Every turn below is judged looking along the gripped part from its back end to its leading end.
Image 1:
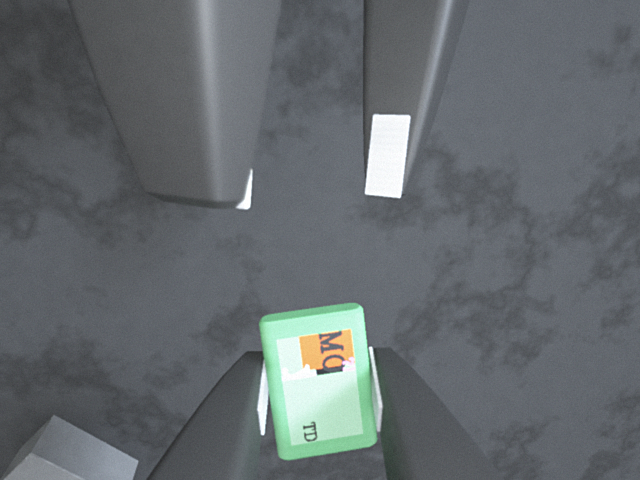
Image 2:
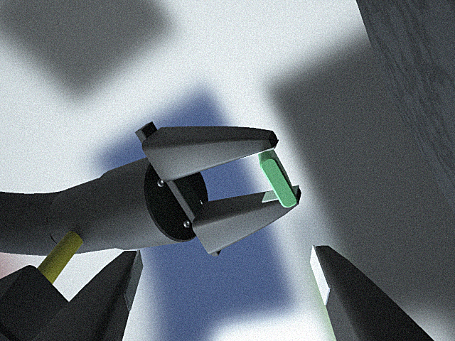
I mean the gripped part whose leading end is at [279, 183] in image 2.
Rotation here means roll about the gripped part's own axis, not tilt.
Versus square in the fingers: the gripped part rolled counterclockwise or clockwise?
Clockwise
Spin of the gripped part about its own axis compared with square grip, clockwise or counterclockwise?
Clockwise
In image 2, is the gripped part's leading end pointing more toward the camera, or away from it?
Toward
